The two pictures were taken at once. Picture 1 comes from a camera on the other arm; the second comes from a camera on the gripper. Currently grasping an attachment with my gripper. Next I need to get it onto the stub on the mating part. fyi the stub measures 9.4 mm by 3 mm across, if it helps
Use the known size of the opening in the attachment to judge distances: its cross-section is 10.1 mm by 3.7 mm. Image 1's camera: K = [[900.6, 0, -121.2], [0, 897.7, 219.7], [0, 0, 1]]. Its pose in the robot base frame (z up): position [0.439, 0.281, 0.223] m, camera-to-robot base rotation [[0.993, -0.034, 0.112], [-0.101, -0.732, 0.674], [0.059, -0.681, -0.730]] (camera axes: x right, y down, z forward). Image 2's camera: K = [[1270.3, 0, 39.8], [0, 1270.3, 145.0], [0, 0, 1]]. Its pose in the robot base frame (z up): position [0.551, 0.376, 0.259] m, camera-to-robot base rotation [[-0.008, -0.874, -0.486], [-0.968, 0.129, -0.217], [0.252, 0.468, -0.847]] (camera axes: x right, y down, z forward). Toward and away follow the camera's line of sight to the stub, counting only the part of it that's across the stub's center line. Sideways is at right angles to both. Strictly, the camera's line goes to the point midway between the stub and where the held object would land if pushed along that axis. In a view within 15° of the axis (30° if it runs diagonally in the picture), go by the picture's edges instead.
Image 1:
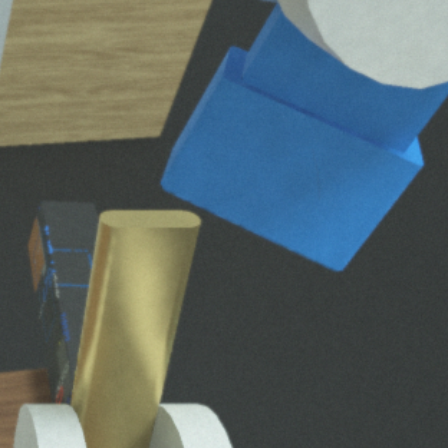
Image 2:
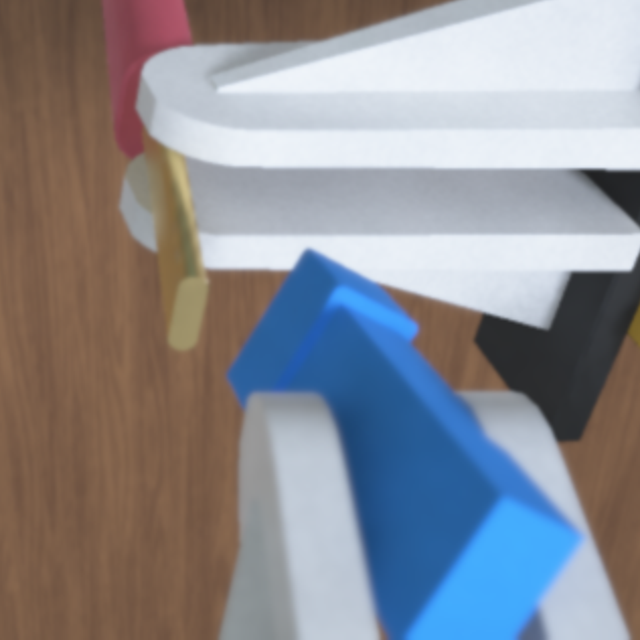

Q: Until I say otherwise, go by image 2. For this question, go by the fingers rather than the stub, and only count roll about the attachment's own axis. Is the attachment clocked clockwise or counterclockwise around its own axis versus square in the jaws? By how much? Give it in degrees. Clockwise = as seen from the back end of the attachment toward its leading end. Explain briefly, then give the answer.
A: Across its leading end, its midline runs from [260, 394] to [343, 264]
Square in the fingers, that would run from [298, 402] to [304, 255]
So it's rolled about 30° clockwise
Final answer: 30° clockwise
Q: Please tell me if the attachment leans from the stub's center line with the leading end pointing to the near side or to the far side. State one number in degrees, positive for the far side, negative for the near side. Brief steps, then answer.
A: Leading end at [301, 330]
30 mm back along its center line: [418, 494]
If it were straight, that would be at [370, 587]
The difference has a component of 69.8 px to the near side
At about 9.39 px/mm, that's 69.8 / 9.39 = 7.4 mm
Its back end leans asin(7.4 / 30) = 14° that way, so its leading end points to the far side
Final answer: 14
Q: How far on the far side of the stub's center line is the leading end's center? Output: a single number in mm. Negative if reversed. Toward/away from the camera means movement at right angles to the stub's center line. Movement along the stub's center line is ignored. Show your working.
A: Image 2: leading end at [301, 330], stub at [187, 314]
Image 1: leading end at [250, 208], stub at [150, 218]
Let g be the gap along the axis, d the offset away from image 2's camera, and s the offset to the right in image 2
s ≈ 10.4 mm
In image 2 it looks 2.9 mm out along the axis: 0.63 g + 0.78 d - 0.05 s = 2.9
In image 1 it looks 2.3 mm out along the axis: 0.86 g - 0.32 d - 0.4 s = 2.3
Solving: g = 7.0 mm, d = -1.3 mm
Final answer: -1.3
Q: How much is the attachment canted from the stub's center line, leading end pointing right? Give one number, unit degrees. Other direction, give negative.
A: -9
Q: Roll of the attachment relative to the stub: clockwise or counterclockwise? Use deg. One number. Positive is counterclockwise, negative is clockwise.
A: -24
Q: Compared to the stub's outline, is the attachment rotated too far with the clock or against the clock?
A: with
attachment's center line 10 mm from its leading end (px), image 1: [319, 103]
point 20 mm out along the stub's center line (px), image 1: [189, 14]
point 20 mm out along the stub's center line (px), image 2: [209, 457]
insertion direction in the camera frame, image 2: [0.01, -0.51, 0.86]
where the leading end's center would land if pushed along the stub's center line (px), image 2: [289, 285]
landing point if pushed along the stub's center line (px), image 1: [232, 277]
